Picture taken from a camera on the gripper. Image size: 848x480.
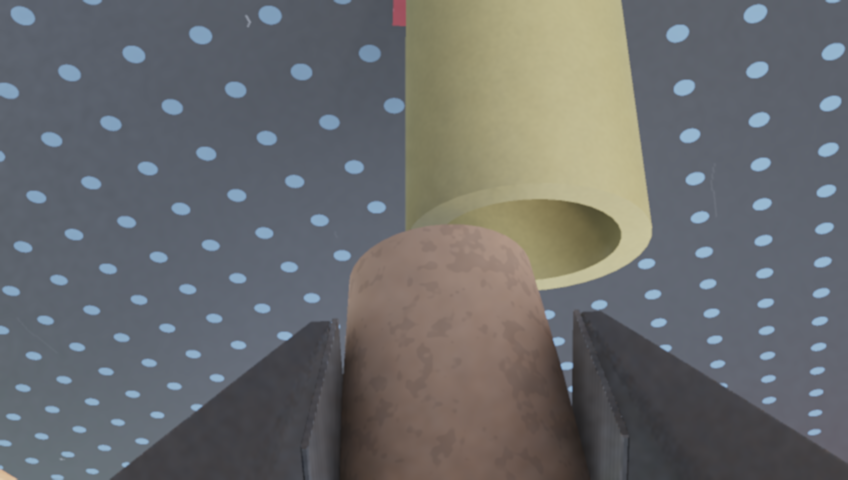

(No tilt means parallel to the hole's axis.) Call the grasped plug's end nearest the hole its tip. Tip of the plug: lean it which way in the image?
Right
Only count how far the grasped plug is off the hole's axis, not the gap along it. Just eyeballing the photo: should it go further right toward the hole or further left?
It should go further right.
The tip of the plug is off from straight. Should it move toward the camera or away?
toward
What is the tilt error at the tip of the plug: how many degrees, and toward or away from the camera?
11° away from the camera
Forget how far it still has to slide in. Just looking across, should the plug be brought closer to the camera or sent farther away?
farther away
